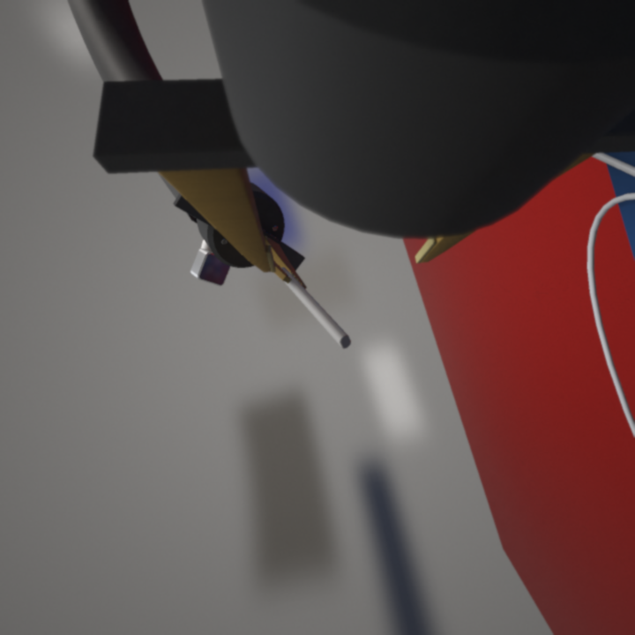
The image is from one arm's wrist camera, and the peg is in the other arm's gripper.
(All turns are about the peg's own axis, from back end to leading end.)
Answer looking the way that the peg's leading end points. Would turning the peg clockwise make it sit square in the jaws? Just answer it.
Yes
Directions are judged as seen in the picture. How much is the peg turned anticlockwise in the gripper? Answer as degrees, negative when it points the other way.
-24
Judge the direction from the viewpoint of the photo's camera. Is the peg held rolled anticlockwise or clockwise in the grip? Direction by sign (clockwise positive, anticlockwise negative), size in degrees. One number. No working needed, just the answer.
24
